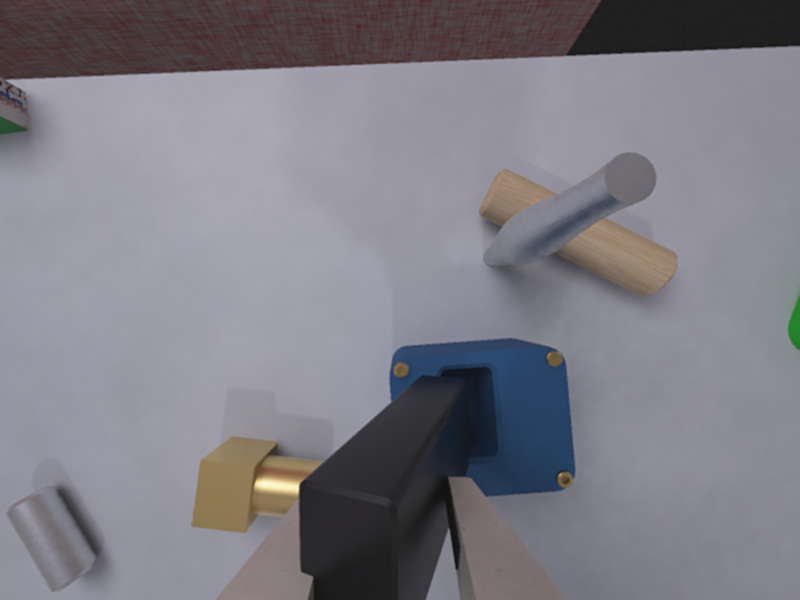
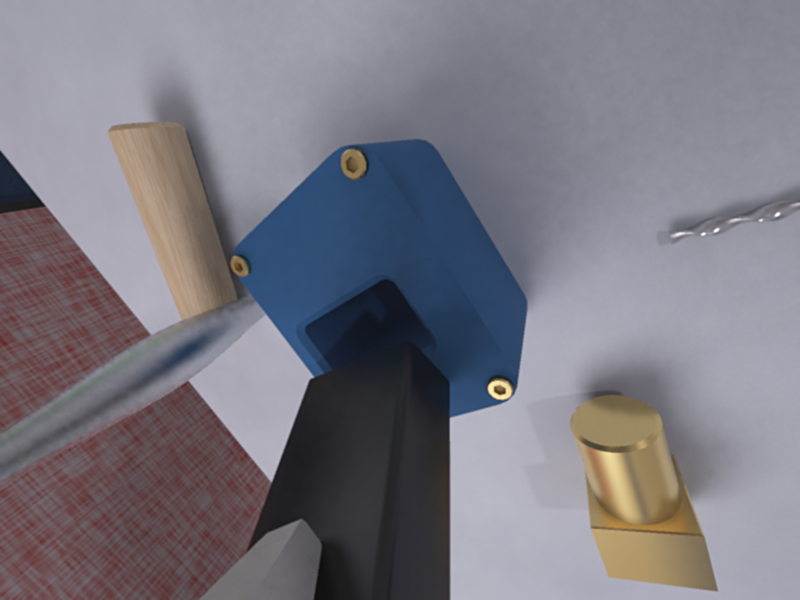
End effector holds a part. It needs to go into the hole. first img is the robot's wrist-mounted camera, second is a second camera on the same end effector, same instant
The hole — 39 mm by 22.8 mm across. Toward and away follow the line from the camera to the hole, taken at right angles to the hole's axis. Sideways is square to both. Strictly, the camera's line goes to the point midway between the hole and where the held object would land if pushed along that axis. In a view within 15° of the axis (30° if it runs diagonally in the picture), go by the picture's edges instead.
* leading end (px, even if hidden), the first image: (443, 420)
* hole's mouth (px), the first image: (470, 414)
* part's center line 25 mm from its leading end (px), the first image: (427, 447)
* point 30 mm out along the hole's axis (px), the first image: (487, 439)
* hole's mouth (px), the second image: (360, 338)
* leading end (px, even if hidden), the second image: (377, 380)
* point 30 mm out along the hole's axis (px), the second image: (298, 407)
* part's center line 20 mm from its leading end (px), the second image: (364, 447)
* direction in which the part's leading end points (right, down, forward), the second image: [0.11, -0.65, 0.75]
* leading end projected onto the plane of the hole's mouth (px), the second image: (384, 370)
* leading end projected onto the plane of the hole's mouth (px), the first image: (442, 417)
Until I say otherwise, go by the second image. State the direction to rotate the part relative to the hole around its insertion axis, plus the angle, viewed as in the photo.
counterclockwise, 5°
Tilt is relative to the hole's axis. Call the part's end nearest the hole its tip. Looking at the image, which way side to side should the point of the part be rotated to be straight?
Right
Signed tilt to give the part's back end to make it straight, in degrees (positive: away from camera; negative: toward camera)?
-5°
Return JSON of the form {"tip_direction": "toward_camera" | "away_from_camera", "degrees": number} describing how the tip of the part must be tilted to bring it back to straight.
{"tip_direction": "away_from_camera", "degrees": 5}
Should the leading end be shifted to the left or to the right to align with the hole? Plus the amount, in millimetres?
11 mm left
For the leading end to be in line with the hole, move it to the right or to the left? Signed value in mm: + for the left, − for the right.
11
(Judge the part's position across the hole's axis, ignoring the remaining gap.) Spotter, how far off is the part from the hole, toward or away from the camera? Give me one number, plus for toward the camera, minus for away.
-4 mm
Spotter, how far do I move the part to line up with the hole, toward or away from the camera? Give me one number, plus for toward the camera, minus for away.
+4 mm
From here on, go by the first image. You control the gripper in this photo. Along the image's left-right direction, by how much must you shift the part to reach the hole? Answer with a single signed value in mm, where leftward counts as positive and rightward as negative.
-11 mm
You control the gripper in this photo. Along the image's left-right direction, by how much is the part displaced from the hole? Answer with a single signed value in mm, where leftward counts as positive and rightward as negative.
+11 mm
